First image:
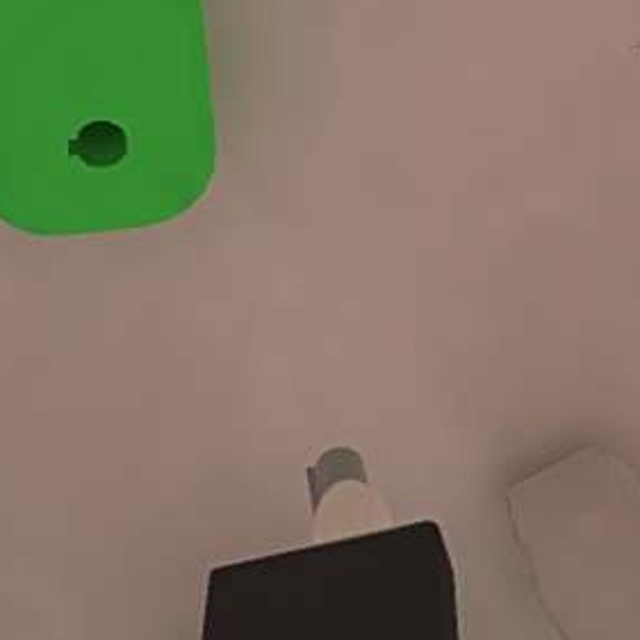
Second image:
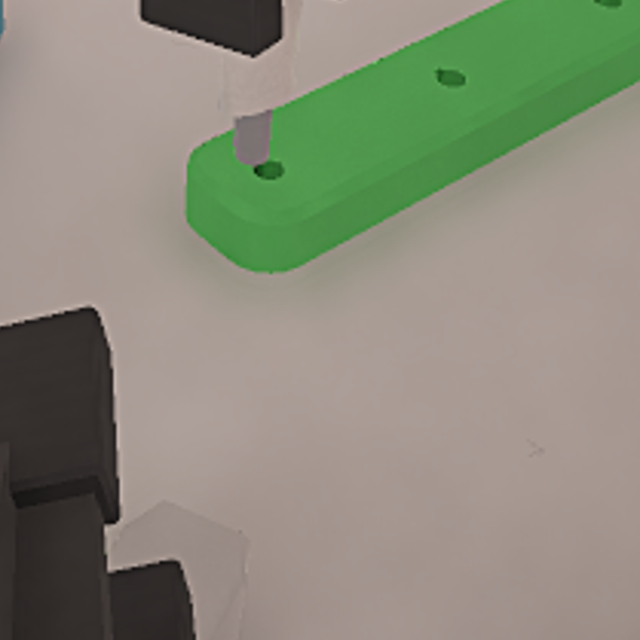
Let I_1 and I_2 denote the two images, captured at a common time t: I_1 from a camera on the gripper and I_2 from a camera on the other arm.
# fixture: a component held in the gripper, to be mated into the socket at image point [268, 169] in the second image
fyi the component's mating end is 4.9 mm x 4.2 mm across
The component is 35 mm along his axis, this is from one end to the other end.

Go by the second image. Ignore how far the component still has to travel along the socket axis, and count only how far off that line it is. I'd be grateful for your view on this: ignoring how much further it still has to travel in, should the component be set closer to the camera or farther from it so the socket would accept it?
farther
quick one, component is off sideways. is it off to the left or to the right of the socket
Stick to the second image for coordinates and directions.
to the left
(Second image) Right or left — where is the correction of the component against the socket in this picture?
Right
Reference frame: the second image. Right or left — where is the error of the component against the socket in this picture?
Left
